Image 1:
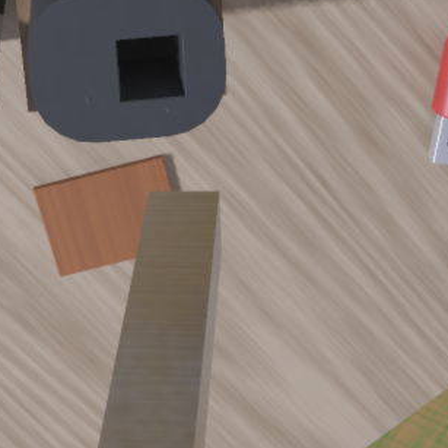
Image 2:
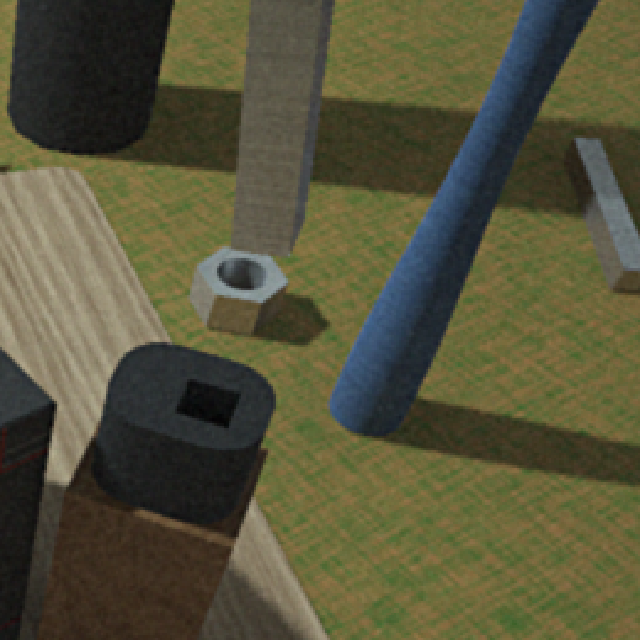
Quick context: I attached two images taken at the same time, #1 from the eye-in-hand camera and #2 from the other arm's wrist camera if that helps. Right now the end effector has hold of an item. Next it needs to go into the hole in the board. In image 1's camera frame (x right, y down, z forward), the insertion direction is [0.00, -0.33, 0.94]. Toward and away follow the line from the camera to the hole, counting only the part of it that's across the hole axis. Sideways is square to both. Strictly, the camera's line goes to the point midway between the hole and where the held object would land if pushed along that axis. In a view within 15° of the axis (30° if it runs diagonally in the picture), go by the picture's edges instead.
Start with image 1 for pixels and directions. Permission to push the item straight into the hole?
No. Tilt the item's rear end 10 deg to the right and 2 deg toward the viewer, pivoting on its tip. Shift the item 0.5 mm to the left and 6.4 mm toward the viewer. Then push it straight in.
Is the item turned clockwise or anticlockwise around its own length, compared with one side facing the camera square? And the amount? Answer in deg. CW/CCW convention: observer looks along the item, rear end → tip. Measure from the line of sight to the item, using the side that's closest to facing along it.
anticlockwise, 9 deg
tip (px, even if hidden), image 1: (185, 219)
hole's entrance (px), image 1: (151, 68)
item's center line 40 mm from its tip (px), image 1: (158, 411)
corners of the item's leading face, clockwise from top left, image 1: (154, 193), (214, 193), (216, 245), (157, 245)
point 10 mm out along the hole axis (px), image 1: (155, 90)
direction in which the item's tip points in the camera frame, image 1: [0.16, -0.40, 0.90]
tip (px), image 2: (267, 239)
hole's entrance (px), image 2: (209, 402)
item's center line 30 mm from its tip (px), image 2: (287, 57)
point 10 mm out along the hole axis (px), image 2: (221, 363)
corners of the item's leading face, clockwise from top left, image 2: (249, 221), (298, 227), (285, 257), (235, 250)
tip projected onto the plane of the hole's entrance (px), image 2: (206, 426)
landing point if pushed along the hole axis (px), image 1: (162, 105)
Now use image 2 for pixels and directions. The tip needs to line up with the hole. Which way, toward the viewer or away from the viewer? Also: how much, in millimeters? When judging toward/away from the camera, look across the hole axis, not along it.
away, 6.4 mm
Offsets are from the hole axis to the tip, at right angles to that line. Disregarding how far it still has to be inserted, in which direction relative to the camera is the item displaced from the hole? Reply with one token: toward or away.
toward
